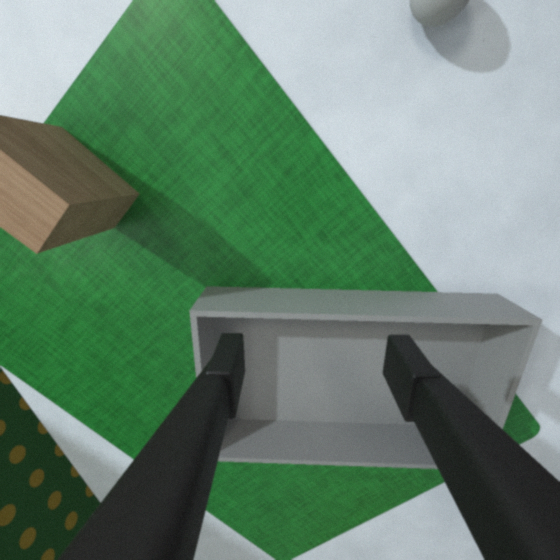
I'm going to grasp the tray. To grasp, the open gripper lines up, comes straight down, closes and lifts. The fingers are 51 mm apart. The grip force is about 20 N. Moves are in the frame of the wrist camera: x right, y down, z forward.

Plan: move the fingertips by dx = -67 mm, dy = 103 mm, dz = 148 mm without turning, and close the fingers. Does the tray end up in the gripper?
No.

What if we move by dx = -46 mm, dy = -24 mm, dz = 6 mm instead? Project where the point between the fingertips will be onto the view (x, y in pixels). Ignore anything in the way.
(193, 288)

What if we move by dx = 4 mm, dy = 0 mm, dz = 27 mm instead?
(315, 339)

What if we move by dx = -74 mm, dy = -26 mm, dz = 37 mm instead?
(154, 282)

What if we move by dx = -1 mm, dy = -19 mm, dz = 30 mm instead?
(303, 297)
